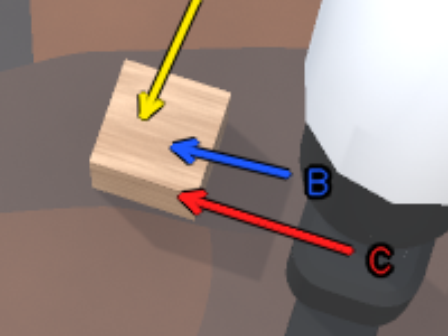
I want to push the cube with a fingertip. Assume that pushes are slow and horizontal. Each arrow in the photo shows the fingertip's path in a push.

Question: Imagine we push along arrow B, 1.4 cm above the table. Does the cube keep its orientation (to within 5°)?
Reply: Yes.
